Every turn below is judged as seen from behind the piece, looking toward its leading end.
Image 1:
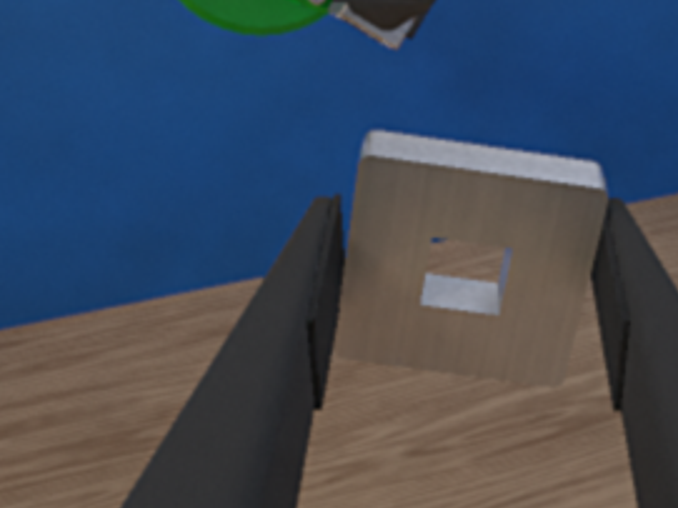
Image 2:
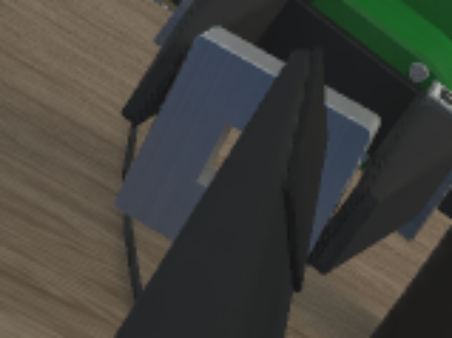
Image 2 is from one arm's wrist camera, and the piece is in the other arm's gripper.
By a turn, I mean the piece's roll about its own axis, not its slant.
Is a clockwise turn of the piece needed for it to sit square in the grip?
no
